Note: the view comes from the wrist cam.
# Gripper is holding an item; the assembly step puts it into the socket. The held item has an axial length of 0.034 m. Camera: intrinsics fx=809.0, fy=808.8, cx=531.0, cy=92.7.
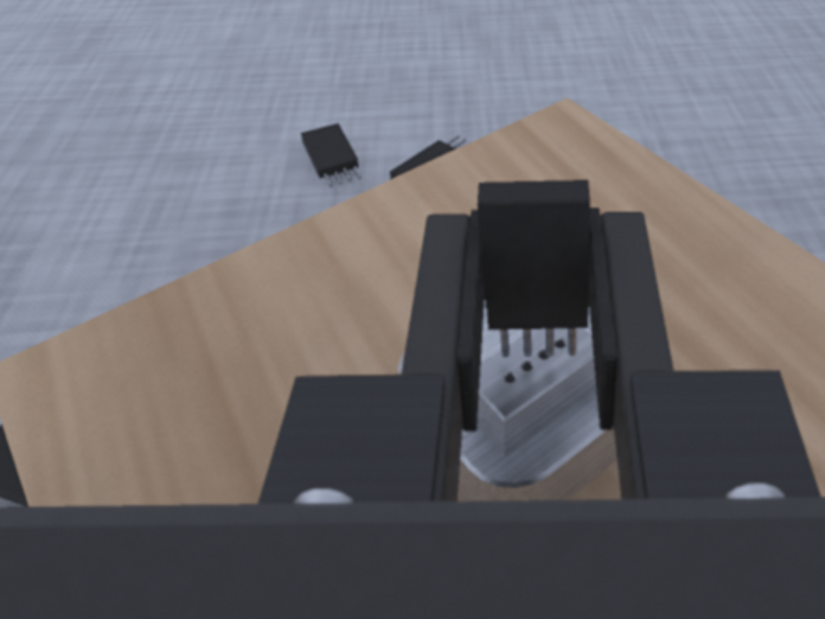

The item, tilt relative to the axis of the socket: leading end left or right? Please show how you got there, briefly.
Leading end at [539, 353]
30 mm back along its center line: [534, 213]
If it were straight, that would be at [542, 208]
The difference has a component of 8.2 px left
At about 7.3 px/mm, that's 8.2 / 7.3 = 1.1 mm
Its tail end leans asin(1.1 / 30) = 2° that way, so its leading end points right
Answer: Right
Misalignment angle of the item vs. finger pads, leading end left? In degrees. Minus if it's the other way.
-1
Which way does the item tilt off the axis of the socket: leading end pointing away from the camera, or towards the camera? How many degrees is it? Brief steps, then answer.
Leading end at [539, 353]
30 mm back along its center line: [534, 213]
If it were straight, that would be at [542, 208]
The difference has a component of 4.8 px towards the camera
At about 4.88 px/mm, that's 4.8 / 4.88 = 1.0 mm
Its tail end leans asin(1.0 / 30) = 2° that way, so its leading end points away from the camera
Answer: 2 degrees away
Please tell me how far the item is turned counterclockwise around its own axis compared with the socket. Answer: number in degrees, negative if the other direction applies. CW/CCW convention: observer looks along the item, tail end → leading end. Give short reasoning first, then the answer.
Across its leading end, its midline runs from [501, 354] to [576, 352]
Matched to the socket, that would run from [510, 374] to [566, 333]
So it's rolled about 40° clockwise
Answer: -40
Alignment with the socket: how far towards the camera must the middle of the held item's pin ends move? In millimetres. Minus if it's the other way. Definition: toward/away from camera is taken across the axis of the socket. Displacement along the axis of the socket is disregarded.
-0.5
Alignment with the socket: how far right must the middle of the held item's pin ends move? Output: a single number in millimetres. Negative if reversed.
-0.5
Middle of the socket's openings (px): [535, 360]
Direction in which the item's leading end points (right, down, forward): [0.03, 0.82, 0.57]
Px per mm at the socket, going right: 6.3
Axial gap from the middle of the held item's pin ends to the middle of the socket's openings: 2.4 mm
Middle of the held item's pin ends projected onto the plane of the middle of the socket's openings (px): [538, 363]
